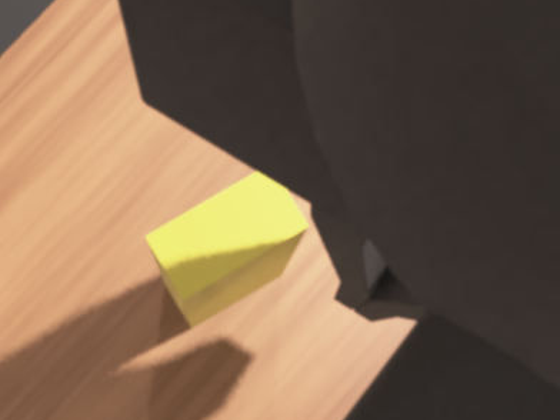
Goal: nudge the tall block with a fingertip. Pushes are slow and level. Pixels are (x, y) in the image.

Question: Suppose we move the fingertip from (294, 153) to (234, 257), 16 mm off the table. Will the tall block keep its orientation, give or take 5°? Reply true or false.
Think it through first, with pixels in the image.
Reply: In the image, it goes mostly down.
The center of mass is at (224, 259). Projected to the push's height, it's at (223, 273).
The push's line passes through the center of mass.
Pushing down, through the center of mass, slides it with almost no turn.
Answer: true
